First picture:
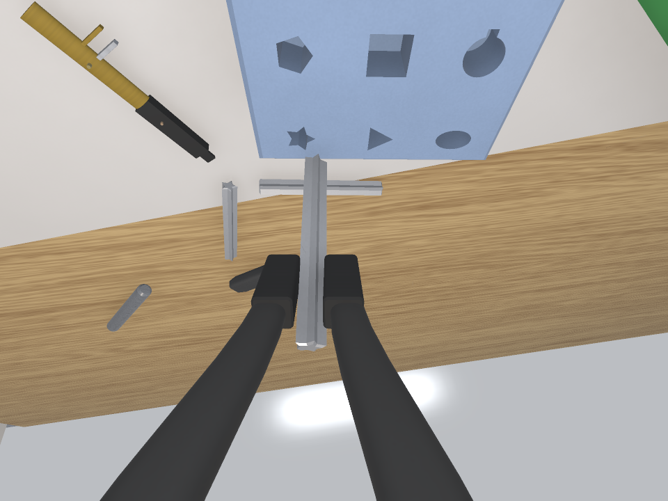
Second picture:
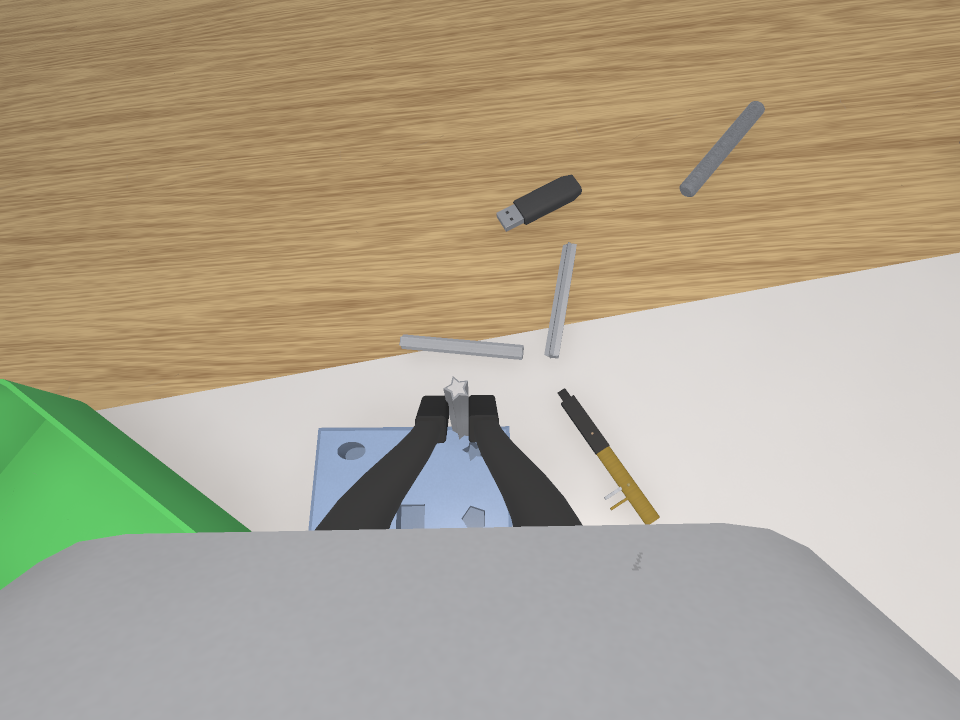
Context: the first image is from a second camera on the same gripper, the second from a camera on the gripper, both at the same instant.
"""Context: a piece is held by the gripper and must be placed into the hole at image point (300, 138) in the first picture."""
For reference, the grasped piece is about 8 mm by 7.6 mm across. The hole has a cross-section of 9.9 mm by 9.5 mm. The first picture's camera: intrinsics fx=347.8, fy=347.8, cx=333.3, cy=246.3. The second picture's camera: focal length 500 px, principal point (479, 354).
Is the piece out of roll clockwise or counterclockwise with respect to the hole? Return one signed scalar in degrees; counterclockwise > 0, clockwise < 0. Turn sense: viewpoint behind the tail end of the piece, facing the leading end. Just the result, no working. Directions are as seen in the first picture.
0

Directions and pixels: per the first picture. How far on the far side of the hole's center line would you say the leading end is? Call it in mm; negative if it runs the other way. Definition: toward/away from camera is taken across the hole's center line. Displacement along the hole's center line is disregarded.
7

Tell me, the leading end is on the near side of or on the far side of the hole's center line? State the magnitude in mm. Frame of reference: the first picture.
far side, 7 mm

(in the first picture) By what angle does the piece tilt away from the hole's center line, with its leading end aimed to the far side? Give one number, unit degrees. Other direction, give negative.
0

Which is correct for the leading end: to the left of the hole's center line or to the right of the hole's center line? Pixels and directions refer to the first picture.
right

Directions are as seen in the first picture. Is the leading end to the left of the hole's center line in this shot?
no
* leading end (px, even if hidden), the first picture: (315, 161)
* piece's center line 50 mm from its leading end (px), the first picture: (311, 286)
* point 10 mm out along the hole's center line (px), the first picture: (298, 159)
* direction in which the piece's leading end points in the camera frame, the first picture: [-0.01, -0.83, 0.55]
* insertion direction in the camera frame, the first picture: [-0.01, -0.83, 0.55]
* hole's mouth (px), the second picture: (474, 449)
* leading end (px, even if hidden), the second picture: (462, 430)
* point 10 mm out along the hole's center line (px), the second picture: (474, 445)
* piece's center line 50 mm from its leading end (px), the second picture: (458, 401)
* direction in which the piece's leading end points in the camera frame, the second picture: [-0.01, 0.34, 0.94]
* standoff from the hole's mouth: 2 mm
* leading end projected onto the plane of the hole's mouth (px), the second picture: (462, 431)
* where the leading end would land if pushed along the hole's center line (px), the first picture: (315, 156)

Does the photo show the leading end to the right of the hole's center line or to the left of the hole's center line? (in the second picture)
left

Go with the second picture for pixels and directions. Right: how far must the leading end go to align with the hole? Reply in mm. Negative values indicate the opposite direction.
5
